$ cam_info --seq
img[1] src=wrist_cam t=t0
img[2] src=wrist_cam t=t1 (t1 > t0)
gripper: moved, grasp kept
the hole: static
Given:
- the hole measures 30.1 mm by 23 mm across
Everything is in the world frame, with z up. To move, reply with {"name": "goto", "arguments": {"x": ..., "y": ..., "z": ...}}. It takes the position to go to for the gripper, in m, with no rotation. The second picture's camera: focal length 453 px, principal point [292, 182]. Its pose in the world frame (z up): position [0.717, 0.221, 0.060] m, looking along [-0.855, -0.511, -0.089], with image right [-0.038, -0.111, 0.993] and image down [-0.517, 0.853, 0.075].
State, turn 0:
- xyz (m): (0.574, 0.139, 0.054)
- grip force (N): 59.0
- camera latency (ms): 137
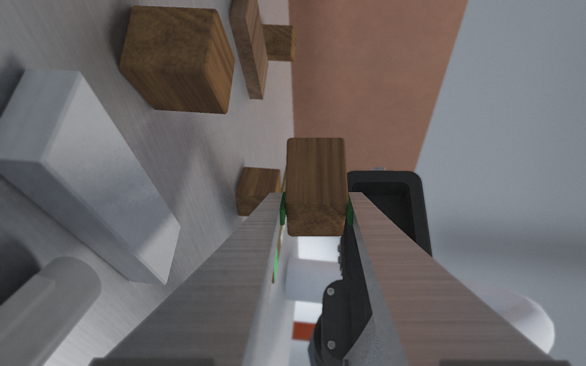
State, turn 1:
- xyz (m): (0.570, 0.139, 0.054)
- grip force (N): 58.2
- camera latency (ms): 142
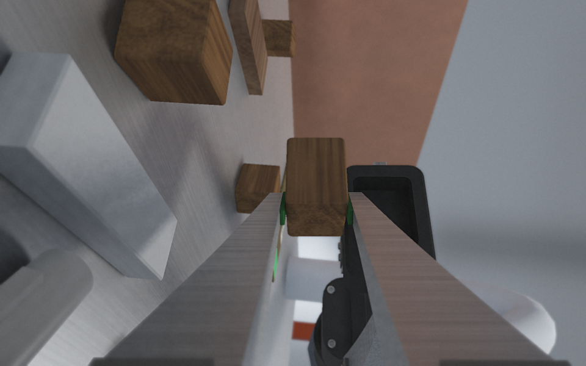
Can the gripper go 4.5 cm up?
{"name": "goto", "arguments": {"x": 0.570, "y": 0.139, "z": 0.099}}

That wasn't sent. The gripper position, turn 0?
(0.574, 0.139, 0.054)

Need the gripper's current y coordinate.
0.139 m
